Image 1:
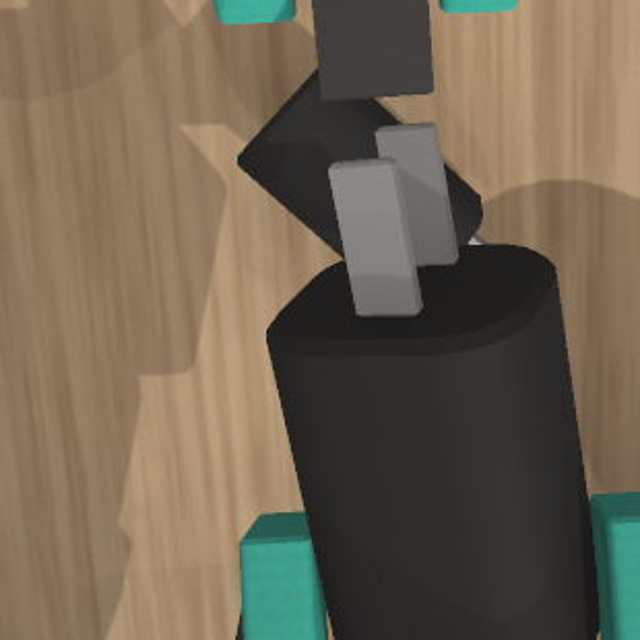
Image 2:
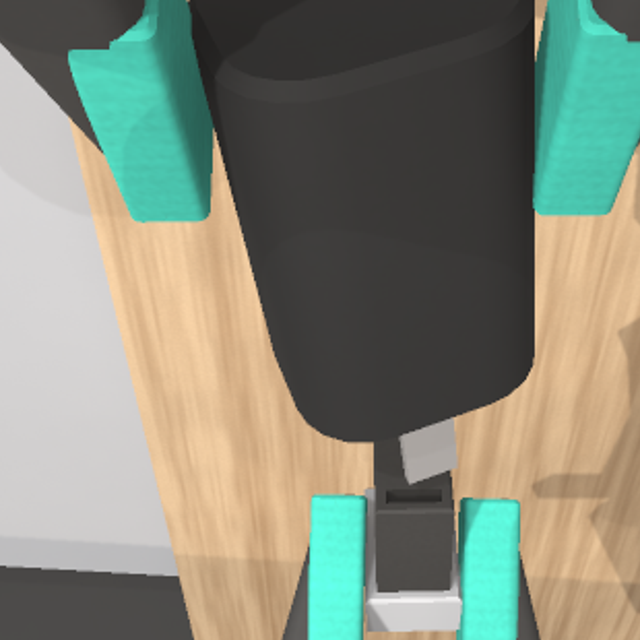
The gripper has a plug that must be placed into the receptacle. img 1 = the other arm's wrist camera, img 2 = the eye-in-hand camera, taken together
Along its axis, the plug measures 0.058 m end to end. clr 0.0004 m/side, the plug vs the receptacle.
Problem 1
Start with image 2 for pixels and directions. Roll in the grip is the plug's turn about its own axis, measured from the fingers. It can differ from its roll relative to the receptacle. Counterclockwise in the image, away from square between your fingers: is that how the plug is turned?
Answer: Yes
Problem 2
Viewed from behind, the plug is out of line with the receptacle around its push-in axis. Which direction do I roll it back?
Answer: Clockwise
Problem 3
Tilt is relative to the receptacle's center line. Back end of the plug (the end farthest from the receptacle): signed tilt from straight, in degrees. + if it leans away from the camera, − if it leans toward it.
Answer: -5.2°
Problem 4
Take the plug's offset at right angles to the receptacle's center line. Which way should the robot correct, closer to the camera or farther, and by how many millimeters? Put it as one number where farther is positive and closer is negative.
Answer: +2 mm
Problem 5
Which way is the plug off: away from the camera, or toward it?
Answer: toward
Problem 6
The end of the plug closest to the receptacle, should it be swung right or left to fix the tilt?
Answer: It should be swung left.
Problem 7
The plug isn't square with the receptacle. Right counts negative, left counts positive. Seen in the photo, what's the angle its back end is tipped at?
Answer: 5.5°
